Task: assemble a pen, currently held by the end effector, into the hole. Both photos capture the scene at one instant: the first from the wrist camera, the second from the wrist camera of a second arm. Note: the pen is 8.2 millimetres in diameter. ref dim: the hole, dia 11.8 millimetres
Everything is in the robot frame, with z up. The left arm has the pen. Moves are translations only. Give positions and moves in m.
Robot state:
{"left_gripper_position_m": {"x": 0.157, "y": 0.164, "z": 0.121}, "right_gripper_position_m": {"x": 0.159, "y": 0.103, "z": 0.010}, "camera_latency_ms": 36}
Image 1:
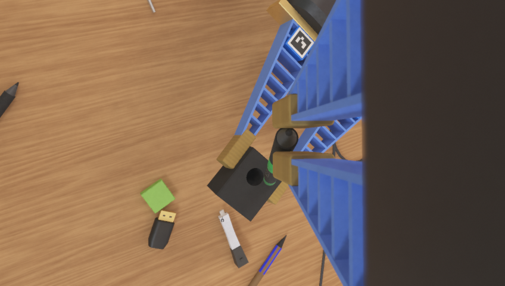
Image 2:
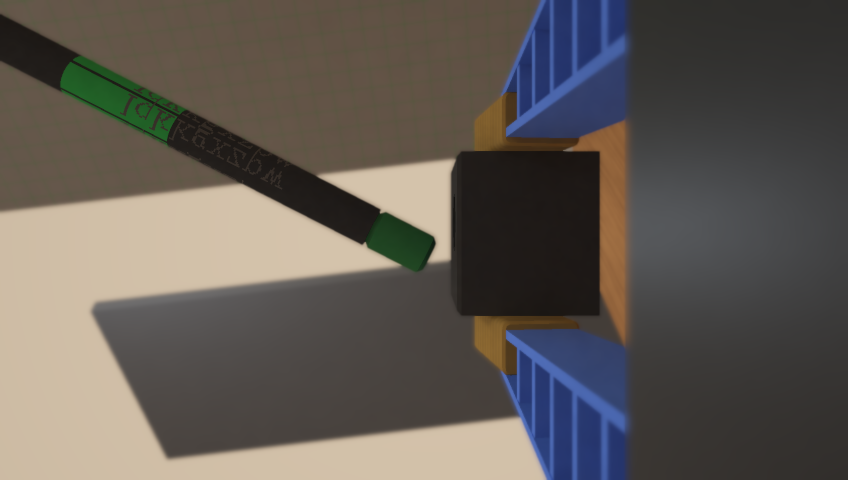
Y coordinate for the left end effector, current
0.164
